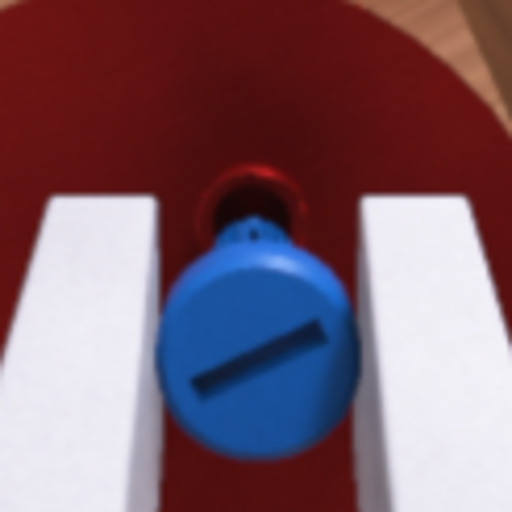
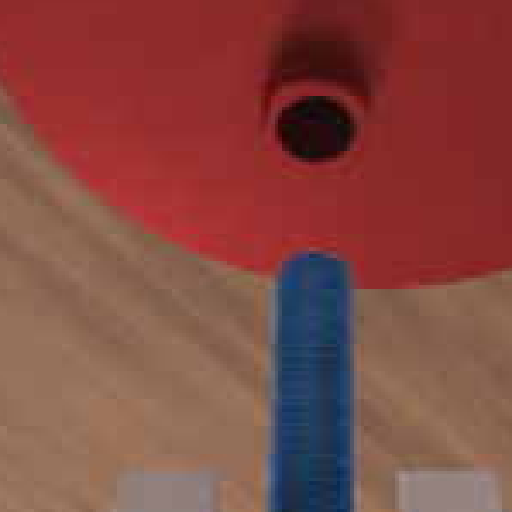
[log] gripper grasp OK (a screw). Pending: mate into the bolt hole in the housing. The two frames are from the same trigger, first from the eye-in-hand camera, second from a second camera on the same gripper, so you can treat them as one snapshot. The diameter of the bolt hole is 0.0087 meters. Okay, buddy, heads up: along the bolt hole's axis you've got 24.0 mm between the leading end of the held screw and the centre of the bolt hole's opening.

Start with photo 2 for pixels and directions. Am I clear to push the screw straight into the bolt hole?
Yes. It's lined up and straight, so guide it straight in.
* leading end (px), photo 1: (253, 260)
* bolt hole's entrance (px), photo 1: (251, 225)
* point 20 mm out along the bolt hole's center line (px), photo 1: (250, 254)
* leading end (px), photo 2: (313, 279)
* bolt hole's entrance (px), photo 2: (315, 129)
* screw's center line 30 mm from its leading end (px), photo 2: (310, 508)
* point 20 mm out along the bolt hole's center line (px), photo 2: (316, 252)
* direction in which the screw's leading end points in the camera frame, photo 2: [0.01, -0.79, 0.61]
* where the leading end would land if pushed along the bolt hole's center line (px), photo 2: (313, 130)
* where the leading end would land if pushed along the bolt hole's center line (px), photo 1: (254, 224)

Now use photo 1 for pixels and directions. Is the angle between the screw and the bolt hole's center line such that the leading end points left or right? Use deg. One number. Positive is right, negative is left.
-1
